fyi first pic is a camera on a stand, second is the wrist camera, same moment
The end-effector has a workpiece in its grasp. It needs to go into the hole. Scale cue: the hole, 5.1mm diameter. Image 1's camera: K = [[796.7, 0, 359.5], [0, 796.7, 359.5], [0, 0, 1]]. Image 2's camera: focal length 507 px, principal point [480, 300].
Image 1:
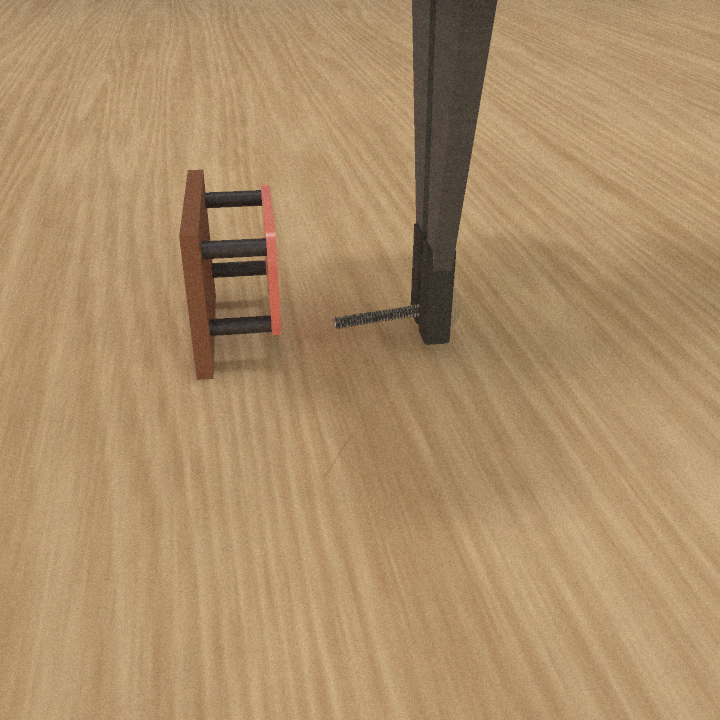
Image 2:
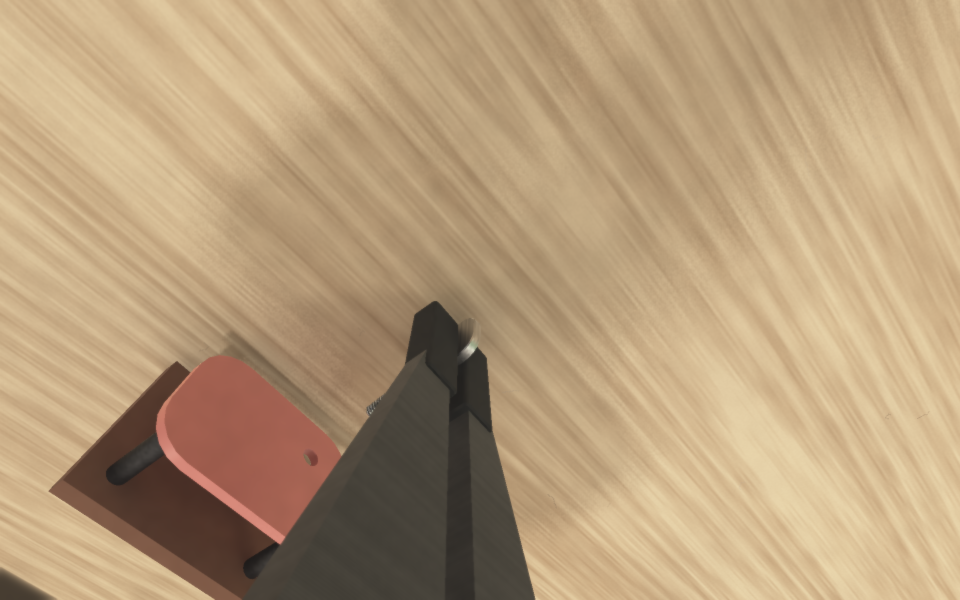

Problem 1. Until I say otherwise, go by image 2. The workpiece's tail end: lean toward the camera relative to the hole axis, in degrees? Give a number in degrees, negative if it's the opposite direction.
5

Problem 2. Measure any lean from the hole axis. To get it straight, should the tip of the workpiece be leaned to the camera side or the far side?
Lean it 5° to the camera side.

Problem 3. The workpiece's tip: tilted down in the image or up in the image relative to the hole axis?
Down

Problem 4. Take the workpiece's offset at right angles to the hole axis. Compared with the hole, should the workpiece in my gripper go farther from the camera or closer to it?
It should go closer to the camera.
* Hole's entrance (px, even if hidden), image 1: [277, 294]
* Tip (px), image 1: [333, 323]
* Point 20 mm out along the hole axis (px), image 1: [343, 290]
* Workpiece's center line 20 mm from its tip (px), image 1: [396, 313]
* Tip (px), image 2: [370, 412]
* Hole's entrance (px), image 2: [310, 457]
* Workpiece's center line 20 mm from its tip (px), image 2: [420, 373]
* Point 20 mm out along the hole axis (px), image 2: [366, 420]
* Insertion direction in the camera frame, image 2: [-0.80, 0.55, 0.23]
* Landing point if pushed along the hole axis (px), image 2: [327, 441]
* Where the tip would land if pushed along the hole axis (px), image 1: [280, 326]

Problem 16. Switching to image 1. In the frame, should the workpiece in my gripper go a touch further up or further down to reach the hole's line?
up

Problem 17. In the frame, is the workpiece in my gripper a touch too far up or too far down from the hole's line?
down
